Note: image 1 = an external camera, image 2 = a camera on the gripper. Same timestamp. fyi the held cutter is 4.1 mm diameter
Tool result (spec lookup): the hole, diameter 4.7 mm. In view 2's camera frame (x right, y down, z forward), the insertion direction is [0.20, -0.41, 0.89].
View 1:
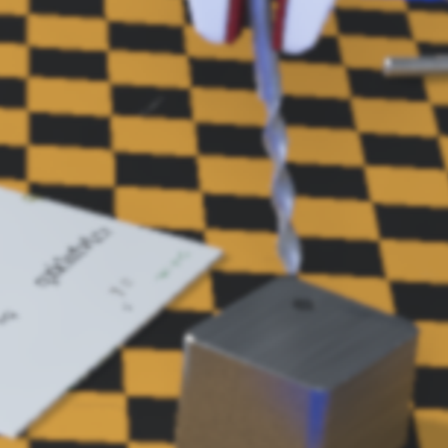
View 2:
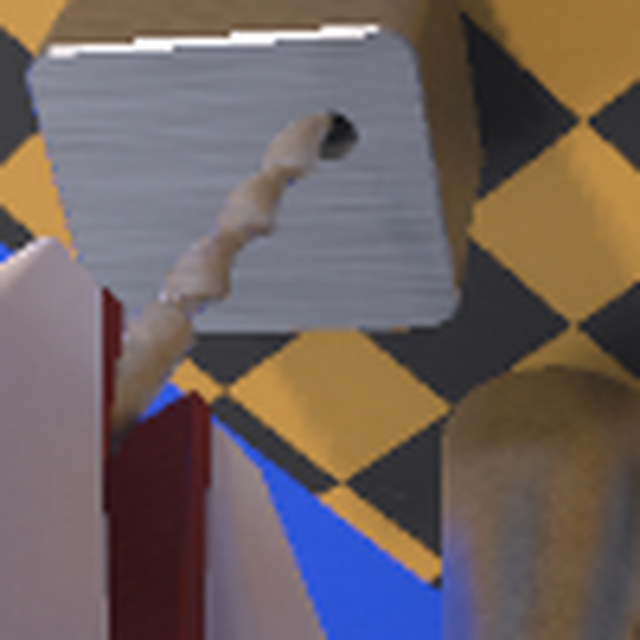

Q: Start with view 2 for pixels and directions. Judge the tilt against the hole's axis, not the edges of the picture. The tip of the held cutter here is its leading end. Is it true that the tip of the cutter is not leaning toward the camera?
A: Yes
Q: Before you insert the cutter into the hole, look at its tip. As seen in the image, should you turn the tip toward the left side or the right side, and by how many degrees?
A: The left side, 9 degrees
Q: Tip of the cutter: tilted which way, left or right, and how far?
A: 9° to the right
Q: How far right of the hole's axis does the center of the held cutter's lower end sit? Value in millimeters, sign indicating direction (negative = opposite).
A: -1.2
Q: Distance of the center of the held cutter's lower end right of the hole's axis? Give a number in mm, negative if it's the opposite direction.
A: -1.2
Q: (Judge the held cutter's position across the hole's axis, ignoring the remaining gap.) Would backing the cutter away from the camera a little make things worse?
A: No
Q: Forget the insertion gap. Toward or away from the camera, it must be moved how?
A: Away from the camera
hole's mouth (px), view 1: [304, 304]
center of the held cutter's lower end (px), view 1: [290, 269]
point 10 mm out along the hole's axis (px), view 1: [310, 253]
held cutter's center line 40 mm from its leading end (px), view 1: [266, 56]
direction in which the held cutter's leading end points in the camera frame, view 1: [0.08, 0.92, 0.38]
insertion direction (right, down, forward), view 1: [-0.12, 0.91, 0.40]
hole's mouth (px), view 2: [329, 136]
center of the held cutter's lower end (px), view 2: [314, 132]
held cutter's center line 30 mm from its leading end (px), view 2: [178, 310]
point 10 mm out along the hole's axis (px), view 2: [307, 206]
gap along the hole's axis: 5.3 mm
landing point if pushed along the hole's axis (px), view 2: [325, 96]
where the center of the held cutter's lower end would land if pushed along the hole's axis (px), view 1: [287, 297]
